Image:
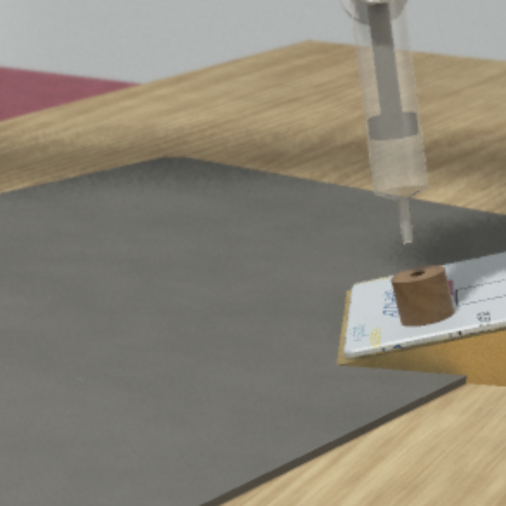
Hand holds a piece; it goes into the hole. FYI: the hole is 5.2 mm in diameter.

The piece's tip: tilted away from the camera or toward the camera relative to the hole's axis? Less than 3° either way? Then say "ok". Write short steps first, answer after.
If it were straight, the piece would be seen about 77° from end-on
It's seen about 96° from end-on
Its rear end leans 96 - 77 = 19° away from the camera, so its tip points toward the camera
=> toward

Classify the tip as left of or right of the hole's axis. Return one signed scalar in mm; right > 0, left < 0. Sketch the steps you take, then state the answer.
Tip at (407, 242), hole at (417, 273)
Gap along the axis ≈ 10.6 mm
Pushed straight in, it lands at (415, 274)
Its miss has a component of 2.4 px left
Scale that way ≈ 3.2 px/mm
Offset = 2.4 / 3.2 = 0.7 mm
=> -0.7

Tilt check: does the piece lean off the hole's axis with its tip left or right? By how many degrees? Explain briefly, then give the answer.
Tip at (407, 242)
50 mm back along its center line: (388, 86)
If it were straight, that would be at (371, 88)
The difference has a component of 16.4 px right
At about 3.21 px/mm, that's 16.4 / 3.21 = 5.1 mm
Its rear end leans asin(5.1 / 50) = 6° that way, so its tip points left
=> left, 6°
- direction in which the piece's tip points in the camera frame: [0.11, 0.98, -0.17]
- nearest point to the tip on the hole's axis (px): (410, 241)
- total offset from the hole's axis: 0.8 mm
